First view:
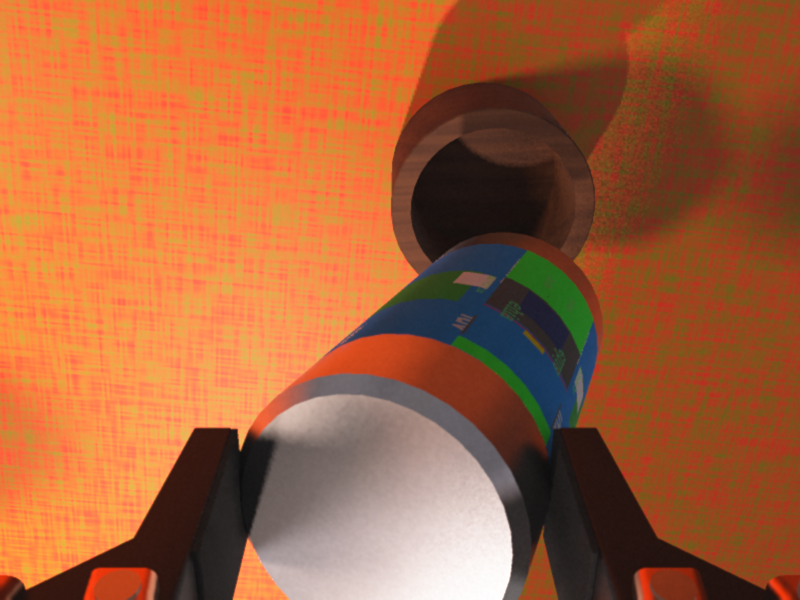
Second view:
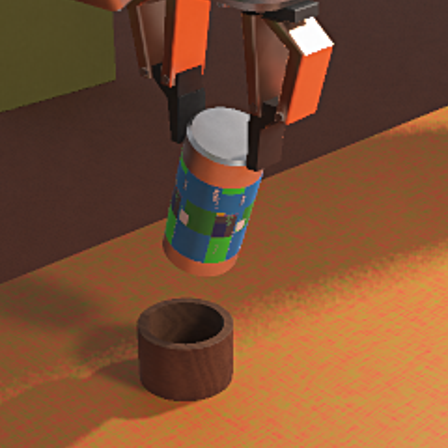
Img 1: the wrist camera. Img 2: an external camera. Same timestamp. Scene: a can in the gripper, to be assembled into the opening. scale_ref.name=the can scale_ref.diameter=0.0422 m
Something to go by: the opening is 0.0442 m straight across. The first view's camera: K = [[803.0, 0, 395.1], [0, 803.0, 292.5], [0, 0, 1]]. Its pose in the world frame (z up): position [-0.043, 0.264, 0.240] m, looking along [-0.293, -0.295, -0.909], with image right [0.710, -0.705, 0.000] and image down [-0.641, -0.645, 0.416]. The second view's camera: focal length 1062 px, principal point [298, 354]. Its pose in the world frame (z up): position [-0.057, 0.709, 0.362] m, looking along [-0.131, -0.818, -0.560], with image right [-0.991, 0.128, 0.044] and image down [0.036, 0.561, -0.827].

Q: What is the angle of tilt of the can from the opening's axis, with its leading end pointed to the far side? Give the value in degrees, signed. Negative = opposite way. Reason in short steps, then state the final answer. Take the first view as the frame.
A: Leading end at [508, 321]
50 mm back along its center line: [445, 414]
If it were straight, that would be at [546, 453]
The difference has a component of 53.0 px to the near side
At about 4.92 px/mm, that's 53.0 / 4.92 = 10.8 mm
Its back end leans asin(10.8 / 50) = 12° that way, so its leading end points to the far side
Answer: 12

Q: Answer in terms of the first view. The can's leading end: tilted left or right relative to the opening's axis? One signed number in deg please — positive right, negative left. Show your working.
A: Leading end at [508, 321]
50 mm back along its center line: [445, 414]
If it were straight, that would be at [546, 453]
The difference has a component of 84.2 px left
At about 5.87 px/mm, that's 84.2 / 5.87 = 14.3 mm
Its back end leans asin(14.3 / 50) = 17° that way, so its leading end points right
Answer: 17

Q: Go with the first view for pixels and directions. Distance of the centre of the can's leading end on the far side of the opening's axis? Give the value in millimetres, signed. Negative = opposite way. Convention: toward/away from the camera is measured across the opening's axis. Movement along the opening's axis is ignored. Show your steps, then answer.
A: The first view: leading end at [508, 321], opening at [493, 210]
The second view: leading end at [199, 250], opening at [185, 322]
Let g be the gap along the axis, d the offset away from the first view's camera, and s the offset to the right in the first view
s ≈ -4.4 mm
In the first view it looks 24.8 mm out along the axis: 0.34 g + 0.94 d + 0.03 s = 24.8
In the second view it looks 39.9 mm out along the axis: 0.84 g + 0.49 d + 0.22 s = 39.9
Solving: g = 42.1 mm, d = 11.3 mm
Answer: 11.3
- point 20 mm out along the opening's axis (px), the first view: [502, 236]
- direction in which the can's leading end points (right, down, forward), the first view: [0.34, -0.29, 0.89]
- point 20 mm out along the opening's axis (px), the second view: [184, 292]
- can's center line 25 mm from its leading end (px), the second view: [207, 218]
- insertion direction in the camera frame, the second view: [-0.04, 0.83, 0.56]
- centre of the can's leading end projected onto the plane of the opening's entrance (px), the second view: [200, 314]
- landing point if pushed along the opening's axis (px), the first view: [488, 252]
